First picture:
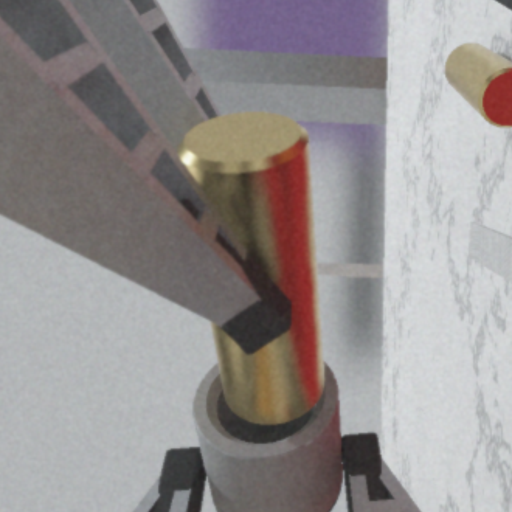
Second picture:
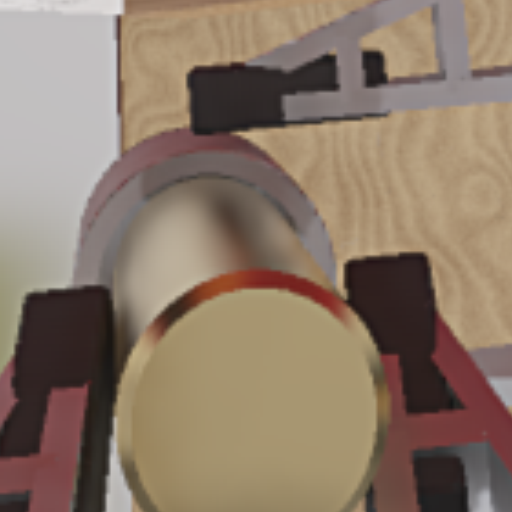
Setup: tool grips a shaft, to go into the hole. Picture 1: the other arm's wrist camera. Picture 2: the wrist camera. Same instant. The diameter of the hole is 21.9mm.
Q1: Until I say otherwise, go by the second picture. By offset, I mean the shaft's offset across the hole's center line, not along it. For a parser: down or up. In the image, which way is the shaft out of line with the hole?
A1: up
